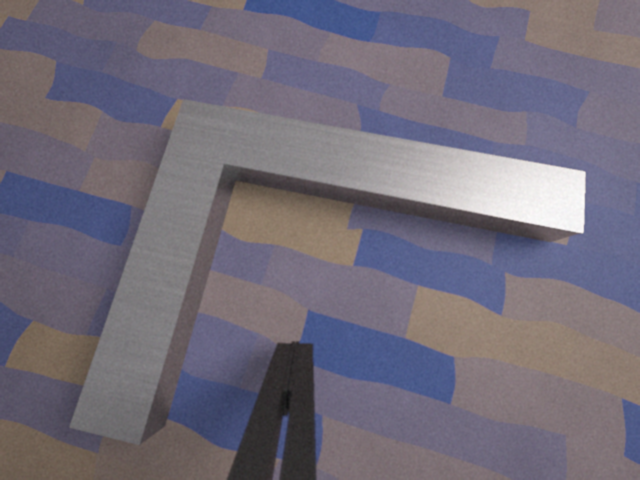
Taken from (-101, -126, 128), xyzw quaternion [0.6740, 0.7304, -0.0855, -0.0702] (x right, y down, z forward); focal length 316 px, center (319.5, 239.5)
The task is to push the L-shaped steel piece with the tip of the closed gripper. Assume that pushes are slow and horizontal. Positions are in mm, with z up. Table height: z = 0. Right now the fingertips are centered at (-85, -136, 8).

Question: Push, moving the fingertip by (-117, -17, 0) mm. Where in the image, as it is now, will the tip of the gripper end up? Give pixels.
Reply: (284, 71)

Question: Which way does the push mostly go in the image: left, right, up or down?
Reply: up

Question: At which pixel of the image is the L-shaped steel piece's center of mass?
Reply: (293, 213)

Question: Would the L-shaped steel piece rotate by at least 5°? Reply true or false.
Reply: false

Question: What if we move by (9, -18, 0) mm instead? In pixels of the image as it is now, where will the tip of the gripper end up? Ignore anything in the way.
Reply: (242, 374)

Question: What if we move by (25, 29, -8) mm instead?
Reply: (370, 428)
